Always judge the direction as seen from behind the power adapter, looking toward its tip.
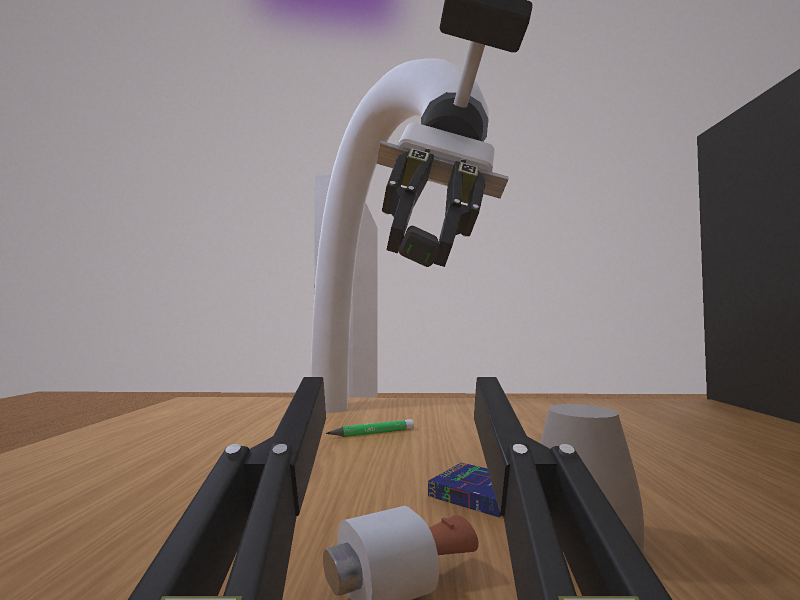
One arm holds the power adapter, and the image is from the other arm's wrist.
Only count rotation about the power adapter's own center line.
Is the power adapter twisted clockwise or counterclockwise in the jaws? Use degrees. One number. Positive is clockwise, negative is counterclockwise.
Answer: -9
